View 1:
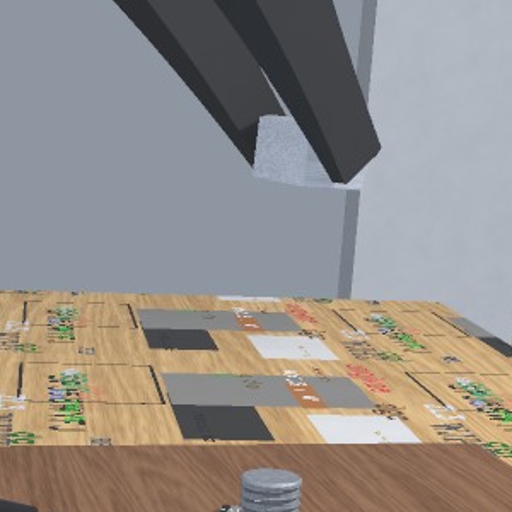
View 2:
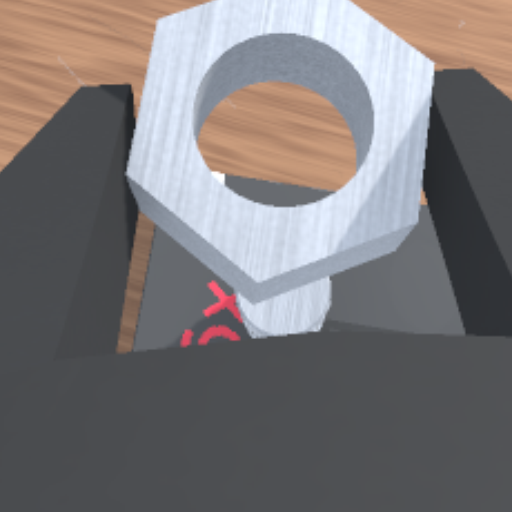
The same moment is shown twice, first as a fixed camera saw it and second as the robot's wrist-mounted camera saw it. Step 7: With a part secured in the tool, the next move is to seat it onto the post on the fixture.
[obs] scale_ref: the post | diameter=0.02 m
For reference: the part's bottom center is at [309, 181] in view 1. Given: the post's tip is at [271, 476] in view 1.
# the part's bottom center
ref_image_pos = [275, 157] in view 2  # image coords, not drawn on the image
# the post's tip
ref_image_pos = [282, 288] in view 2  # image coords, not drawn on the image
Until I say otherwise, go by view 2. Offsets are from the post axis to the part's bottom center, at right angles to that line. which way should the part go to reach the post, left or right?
right
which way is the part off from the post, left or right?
left
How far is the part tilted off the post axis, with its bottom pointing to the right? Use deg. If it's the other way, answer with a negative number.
-3.1
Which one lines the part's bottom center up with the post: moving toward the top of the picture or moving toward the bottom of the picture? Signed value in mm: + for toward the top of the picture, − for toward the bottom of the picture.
-6
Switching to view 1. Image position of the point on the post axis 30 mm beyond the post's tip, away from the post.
[278, 382]
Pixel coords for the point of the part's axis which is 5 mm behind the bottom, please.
[311, 164]
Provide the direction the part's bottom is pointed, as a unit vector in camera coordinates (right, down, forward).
[-0.09, 0.92, 0.37]
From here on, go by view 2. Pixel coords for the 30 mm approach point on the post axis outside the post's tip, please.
[282, 269]
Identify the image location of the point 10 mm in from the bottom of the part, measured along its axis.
[280, 135]
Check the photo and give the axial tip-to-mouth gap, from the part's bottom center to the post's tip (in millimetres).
90
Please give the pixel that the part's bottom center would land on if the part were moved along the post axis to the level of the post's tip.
[277, 257]
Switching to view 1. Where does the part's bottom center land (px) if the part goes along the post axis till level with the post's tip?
[286, 473]
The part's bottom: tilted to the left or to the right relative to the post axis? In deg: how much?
3.6° left
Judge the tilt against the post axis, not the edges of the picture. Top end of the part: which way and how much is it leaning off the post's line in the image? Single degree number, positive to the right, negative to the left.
3.6°
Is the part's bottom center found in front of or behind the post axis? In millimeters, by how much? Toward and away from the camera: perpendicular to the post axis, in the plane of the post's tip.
4 mm behind
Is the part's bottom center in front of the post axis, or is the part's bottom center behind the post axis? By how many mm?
4 mm behind
